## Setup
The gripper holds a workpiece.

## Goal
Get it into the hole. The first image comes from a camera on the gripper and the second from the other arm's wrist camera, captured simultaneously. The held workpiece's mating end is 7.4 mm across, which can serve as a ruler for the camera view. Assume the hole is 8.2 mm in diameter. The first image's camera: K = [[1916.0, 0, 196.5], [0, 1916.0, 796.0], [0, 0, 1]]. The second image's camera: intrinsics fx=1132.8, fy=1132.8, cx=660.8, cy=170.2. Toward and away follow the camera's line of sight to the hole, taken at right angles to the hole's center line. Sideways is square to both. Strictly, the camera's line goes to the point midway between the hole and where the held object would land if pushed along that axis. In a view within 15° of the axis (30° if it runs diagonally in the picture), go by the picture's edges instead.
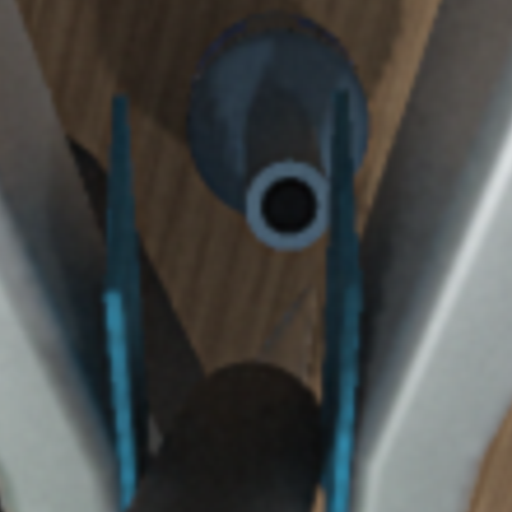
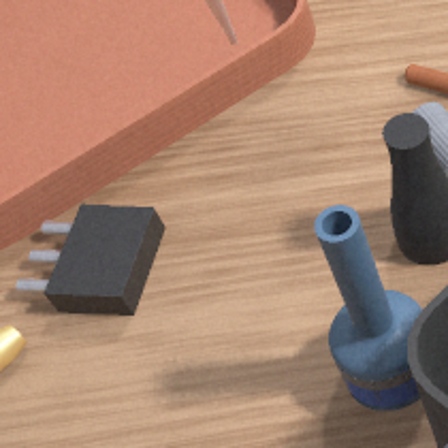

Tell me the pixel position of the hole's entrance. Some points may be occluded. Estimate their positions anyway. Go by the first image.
(289, 206)
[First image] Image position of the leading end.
(309, 293)
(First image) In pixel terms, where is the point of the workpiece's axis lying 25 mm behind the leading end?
(287, 350)
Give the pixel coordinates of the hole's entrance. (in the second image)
(336, 223)
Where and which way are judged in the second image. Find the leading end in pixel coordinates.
(234, 42)
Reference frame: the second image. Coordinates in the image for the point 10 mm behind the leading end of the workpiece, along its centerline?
(220, 14)
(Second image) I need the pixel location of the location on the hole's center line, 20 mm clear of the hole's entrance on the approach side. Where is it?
(320, 180)
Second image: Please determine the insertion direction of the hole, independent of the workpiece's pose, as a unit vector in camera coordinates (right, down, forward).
[-0.02, 0.60, 0.80]
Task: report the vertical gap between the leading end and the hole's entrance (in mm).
76
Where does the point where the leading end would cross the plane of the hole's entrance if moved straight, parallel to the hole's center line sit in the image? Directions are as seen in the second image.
(313, 232)
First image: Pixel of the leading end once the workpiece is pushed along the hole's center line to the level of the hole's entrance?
(288, 156)
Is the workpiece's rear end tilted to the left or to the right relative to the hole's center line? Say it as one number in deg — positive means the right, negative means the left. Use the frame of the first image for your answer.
-7
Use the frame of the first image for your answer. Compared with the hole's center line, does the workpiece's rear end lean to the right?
no
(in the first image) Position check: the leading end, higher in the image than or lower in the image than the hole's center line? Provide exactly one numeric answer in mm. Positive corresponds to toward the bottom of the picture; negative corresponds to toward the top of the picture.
-7
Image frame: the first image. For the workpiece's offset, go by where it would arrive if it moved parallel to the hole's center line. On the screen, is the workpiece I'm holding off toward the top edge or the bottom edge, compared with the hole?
top
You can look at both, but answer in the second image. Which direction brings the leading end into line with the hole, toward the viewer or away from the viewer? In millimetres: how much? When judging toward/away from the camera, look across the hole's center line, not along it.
0 mm
